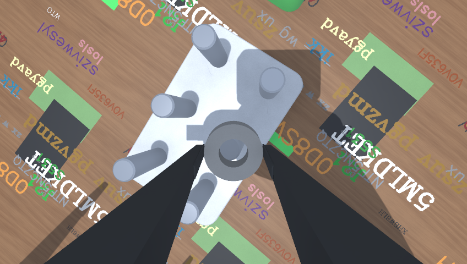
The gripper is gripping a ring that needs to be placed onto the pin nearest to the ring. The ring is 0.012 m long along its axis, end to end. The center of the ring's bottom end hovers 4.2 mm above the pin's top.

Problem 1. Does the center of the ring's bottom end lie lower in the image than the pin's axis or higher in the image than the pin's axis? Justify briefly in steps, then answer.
Leading end at x=233, y=147, pin at x=228, y=148
Gap along the axis ≈ 4.2 mm
Pushed straight on, it lands at x=234, y=147
Its miss has a component of 1.7 px toward the top of the picture
Scale that way ≈ 1.52 px/mm
Offset = 1.7 / 1.52 = 1.1 mm
Final answer: higher

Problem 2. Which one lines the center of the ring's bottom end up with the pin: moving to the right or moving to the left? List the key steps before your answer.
Leading end at x=233, y=147, pin at x=228, y=148
Gap along the axis ≈ 4.2 mm
Pushed straight on, it lands at x=234, y=147
Its miss has a component of 5.8 px to the right
Scale that way ≈ 1.52 px/mm
Offset = 5.8 / 1.52 = 3.8 mm
Final answer: left

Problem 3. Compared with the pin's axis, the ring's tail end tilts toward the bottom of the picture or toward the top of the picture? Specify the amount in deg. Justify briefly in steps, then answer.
Leading end at x=233, y=147
10 mm back along its center line: x=233, y=152
If it were straight, that would be at x=231, y=149
The difference has a component of 2.4 px toward the bottom of the picture
At about 1.66 px/mm, that's 2.4 / 1.66 = 1.4 mm
Its tail end leans asin(1.4 / 10) = 8° that way, so its leading end points toward the top of the picture
Final answer: down, 8 deg

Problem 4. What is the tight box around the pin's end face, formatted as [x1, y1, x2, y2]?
[217, 137, 239, 159]

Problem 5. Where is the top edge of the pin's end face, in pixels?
x=228, y=137

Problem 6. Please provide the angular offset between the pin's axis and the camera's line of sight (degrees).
10 deg

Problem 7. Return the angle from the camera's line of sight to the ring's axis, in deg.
15 deg

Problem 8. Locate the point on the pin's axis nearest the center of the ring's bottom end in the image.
x=227, y=149

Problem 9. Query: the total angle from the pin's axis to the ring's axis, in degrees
10 deg
